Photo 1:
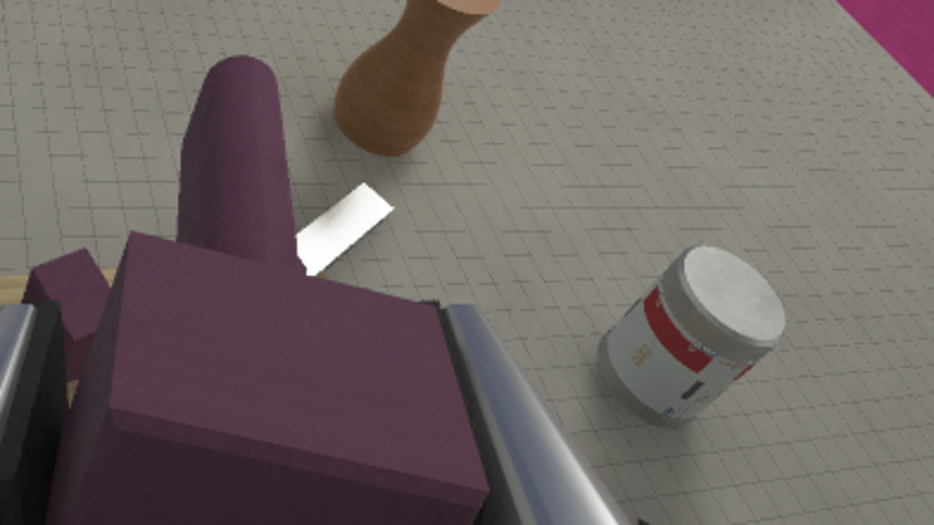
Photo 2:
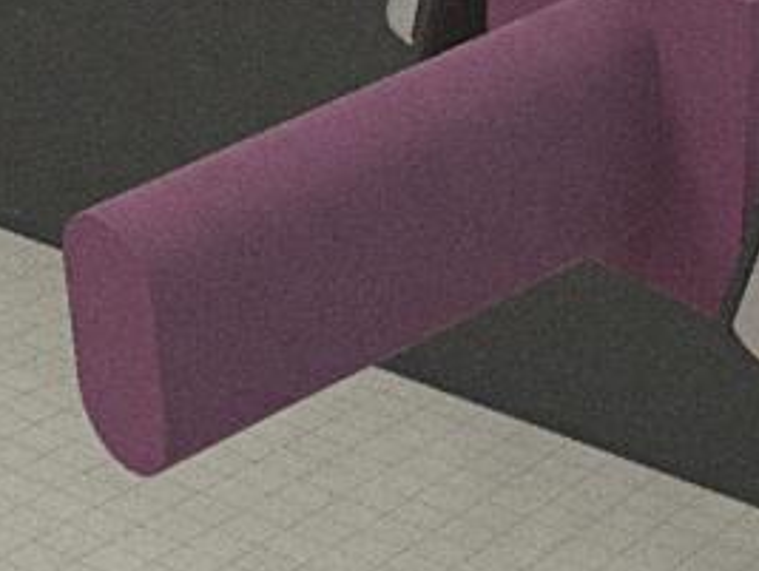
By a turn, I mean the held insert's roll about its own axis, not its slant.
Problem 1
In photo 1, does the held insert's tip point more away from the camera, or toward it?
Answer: Away

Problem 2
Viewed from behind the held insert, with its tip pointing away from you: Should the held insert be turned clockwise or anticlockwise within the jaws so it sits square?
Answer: Anticlockwise

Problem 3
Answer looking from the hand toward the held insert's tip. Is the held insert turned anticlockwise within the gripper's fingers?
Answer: No
